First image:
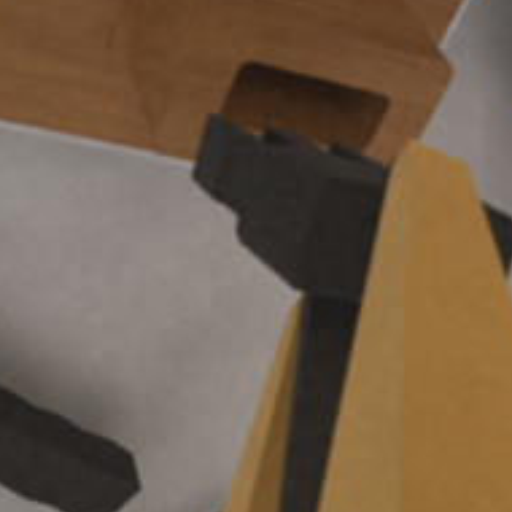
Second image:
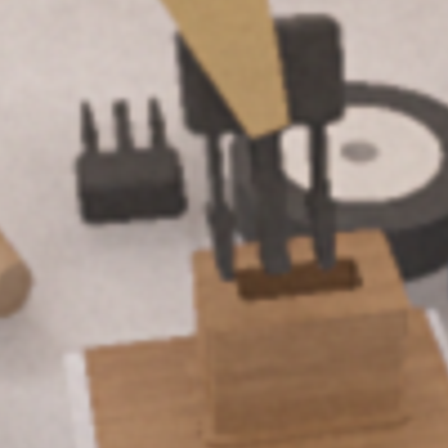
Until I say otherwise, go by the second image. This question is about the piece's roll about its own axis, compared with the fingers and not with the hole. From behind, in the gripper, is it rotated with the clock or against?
with

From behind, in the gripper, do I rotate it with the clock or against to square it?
against

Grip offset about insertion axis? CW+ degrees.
+3°

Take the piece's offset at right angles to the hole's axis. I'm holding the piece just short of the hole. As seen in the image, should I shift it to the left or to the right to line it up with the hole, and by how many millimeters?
To the right, 4 mm

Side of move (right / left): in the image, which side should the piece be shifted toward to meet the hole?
Right

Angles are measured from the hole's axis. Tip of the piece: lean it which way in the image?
Left

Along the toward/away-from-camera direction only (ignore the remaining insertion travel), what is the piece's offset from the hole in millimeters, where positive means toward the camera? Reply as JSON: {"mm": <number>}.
{"mm": 5}

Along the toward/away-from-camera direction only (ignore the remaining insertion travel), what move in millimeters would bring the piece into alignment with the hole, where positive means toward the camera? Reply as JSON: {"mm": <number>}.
{"mm": -5}

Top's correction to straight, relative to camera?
20° toward the camera.

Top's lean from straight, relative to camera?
20° away from the camera.
